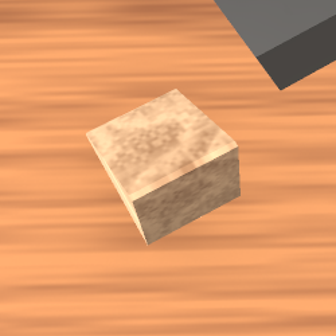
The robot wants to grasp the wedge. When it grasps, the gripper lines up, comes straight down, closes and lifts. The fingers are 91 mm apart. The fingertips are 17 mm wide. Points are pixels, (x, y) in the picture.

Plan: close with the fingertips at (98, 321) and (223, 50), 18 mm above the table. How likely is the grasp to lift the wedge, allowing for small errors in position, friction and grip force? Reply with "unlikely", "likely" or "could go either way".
could go either way
